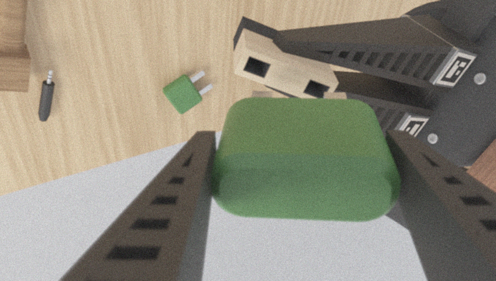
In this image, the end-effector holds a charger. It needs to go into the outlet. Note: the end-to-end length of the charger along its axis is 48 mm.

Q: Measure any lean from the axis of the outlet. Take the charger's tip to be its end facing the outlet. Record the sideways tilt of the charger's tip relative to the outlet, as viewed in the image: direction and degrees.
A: Right, 6°
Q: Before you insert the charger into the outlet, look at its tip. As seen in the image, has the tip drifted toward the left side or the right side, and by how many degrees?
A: The right side, 6 degrees
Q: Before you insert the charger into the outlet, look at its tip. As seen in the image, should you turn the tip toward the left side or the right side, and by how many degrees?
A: The left side, 6 degrees
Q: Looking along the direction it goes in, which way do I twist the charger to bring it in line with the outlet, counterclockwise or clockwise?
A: Twist it 24° clockwise.
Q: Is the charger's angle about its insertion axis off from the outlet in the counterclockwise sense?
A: Yes.
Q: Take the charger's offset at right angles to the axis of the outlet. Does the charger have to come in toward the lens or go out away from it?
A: in
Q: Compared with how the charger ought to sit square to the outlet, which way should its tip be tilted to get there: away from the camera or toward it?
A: Toward it
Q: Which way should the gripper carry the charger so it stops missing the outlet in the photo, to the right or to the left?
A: It should carry it to the left.
